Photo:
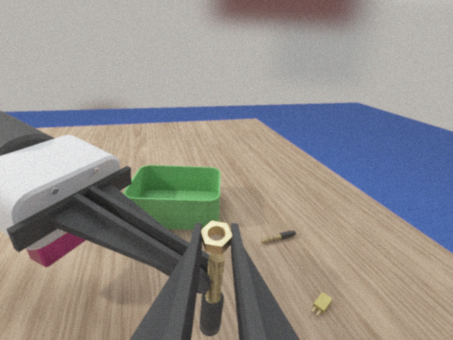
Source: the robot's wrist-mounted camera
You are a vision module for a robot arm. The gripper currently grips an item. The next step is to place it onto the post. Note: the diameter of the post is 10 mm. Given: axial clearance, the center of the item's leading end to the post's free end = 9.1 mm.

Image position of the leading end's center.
(216, 241)

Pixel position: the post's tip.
(217, 256)

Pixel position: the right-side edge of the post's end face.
(225, 257)

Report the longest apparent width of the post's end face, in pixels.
16

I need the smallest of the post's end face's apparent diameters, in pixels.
12

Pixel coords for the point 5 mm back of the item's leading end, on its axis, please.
(216, 236)

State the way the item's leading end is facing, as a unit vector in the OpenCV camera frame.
[-0.03, 0.77, 0.64]

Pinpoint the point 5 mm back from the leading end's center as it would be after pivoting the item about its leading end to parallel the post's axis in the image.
(217, 235)

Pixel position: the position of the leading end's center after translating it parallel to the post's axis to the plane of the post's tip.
(215, 252)

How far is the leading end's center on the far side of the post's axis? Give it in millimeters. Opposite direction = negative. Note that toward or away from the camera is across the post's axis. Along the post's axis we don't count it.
2.7

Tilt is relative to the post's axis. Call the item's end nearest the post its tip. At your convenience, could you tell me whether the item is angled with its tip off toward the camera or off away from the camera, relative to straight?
Away

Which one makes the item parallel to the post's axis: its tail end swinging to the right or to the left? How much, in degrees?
3° right

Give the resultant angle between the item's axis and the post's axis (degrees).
11
